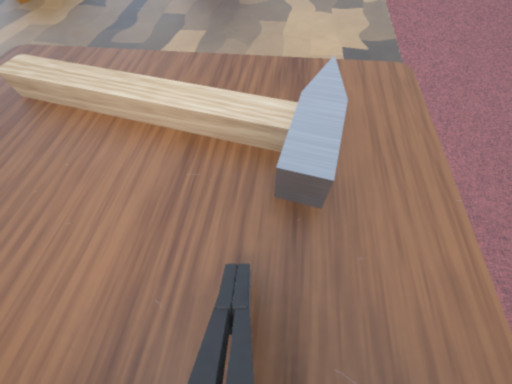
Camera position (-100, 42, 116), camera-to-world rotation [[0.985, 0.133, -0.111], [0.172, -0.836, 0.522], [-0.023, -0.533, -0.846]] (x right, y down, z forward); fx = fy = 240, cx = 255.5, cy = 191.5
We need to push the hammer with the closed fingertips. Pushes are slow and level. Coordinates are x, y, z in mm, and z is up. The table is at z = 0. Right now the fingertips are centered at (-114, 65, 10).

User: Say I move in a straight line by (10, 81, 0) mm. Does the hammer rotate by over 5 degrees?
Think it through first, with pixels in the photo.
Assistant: The push goes from (238, 275) to (283, 140).
In the photo, it goes mostly up.
The center of mass is at (290, 127). Projected to the push's height, it's at (289, 131).
The push's line passes through the center of mass.
Pushing up, through the center of mass, slides it with almost no turn.
Answer: No.
